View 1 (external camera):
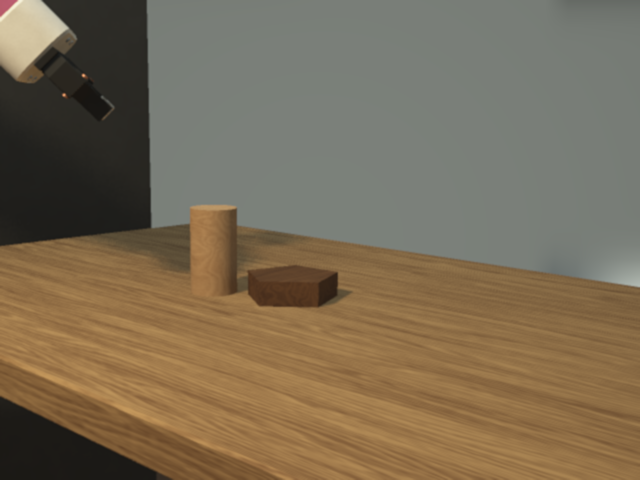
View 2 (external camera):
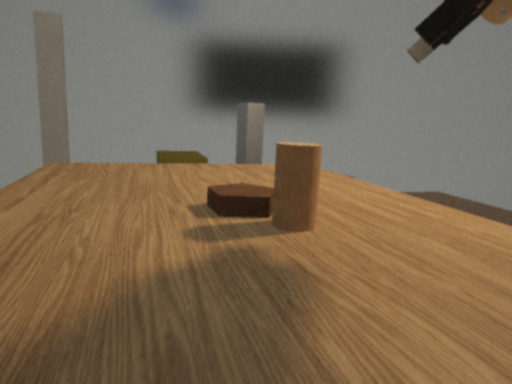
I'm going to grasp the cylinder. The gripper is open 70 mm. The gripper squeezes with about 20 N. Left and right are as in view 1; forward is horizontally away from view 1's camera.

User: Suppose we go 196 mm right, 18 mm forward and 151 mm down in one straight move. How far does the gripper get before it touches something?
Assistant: About 171 mm
